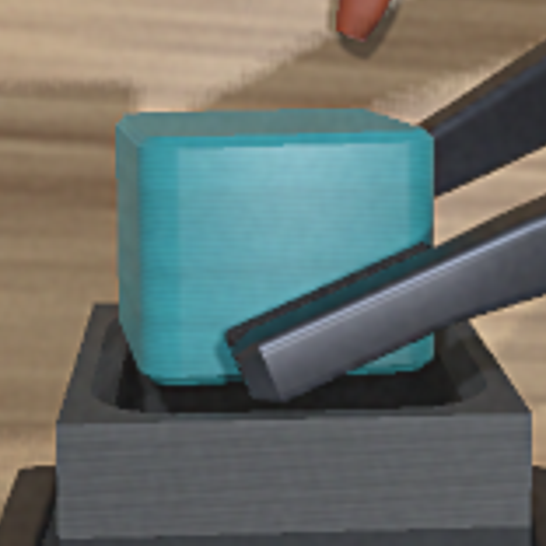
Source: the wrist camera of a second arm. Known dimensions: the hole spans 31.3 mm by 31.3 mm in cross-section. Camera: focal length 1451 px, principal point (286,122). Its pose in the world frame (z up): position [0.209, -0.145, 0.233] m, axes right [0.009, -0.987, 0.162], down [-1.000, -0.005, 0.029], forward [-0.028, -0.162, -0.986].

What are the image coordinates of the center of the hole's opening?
(283,351)

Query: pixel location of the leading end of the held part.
(267,344)

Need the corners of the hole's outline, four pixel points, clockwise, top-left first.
(129,312), (422,306), (475,399), (108,407)

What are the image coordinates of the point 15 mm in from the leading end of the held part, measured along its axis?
(266,189)

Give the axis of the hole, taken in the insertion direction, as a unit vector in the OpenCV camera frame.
[0.01, 0.99, 0.13]

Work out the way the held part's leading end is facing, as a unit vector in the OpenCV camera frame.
[0.01, 1.00, 0.09]

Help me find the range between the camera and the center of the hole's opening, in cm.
14.1 cm

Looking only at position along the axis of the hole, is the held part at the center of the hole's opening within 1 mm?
Yes

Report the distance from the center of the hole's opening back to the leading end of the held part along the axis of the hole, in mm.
0.7

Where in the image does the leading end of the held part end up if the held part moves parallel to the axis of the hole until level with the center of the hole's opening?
(267,350)

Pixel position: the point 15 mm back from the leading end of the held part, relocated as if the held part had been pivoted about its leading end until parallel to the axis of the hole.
(266,189)

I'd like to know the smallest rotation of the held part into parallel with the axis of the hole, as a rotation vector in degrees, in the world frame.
[0, -2, 0]

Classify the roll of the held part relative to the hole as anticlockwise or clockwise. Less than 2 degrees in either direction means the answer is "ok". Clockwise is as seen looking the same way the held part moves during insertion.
Anticlockwise

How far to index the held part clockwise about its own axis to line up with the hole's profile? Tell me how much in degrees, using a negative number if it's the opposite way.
9

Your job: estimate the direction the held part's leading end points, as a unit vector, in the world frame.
[-1.00, -0.03, -0.06]

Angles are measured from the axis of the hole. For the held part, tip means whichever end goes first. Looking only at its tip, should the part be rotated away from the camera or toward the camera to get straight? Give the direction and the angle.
Away from the camera, 2°

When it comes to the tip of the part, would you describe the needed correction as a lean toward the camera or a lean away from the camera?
Away

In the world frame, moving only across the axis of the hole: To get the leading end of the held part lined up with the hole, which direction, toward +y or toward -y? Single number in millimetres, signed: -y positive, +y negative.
1.5

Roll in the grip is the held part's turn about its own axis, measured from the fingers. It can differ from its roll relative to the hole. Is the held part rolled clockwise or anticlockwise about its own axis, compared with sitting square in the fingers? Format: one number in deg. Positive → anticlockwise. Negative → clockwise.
0
